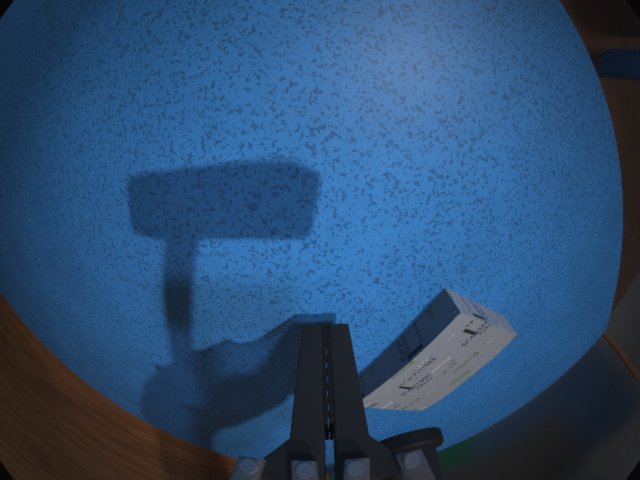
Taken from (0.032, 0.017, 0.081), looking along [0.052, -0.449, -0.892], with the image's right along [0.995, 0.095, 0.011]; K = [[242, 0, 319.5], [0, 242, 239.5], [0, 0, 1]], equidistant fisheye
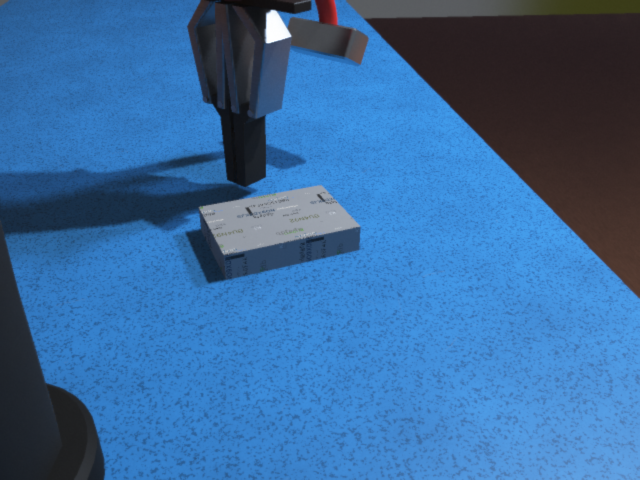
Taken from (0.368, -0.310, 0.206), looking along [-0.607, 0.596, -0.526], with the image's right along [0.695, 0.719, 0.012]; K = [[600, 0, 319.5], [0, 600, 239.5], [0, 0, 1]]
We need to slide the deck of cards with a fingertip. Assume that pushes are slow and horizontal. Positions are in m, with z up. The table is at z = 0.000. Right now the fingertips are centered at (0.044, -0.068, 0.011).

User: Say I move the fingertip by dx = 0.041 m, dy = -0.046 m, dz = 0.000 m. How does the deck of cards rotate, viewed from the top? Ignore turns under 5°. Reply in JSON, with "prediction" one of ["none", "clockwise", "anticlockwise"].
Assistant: {"prediction": "anticlockwise"}

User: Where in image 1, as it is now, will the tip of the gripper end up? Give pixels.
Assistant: (383, 387)

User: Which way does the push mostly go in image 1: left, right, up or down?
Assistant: right
